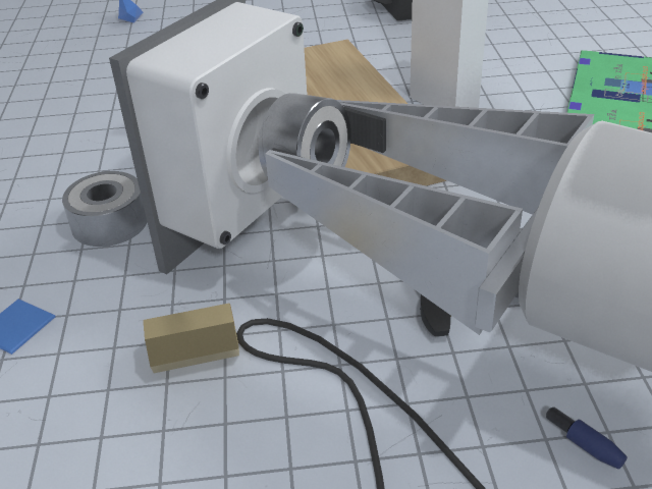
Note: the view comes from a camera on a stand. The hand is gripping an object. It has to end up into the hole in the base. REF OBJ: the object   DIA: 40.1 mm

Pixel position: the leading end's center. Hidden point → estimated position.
[288, 139]

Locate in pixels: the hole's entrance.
[264, 142]

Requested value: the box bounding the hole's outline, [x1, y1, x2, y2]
[236, 97, 291, 185]

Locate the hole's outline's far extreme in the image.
[287, 149]

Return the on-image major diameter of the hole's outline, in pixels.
91

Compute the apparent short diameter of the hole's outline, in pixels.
50

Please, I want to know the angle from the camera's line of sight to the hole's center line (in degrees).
57

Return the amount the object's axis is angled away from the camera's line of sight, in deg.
53

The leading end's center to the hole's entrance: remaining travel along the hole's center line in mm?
13.2 mm

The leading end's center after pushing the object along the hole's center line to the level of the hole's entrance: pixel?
[263, 131]

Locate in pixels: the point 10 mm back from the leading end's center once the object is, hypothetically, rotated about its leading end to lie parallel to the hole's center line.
[306, 145]

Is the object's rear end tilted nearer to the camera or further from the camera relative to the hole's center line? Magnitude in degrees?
5° nearer

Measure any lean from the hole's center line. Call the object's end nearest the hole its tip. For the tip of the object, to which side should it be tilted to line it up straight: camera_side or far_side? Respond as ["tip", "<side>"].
["tip", "camera_side"]

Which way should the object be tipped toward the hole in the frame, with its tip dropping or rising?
rising

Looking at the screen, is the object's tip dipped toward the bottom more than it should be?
Yes

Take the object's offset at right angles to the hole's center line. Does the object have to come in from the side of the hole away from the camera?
No

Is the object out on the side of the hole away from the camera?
No

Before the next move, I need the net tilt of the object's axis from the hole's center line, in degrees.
7
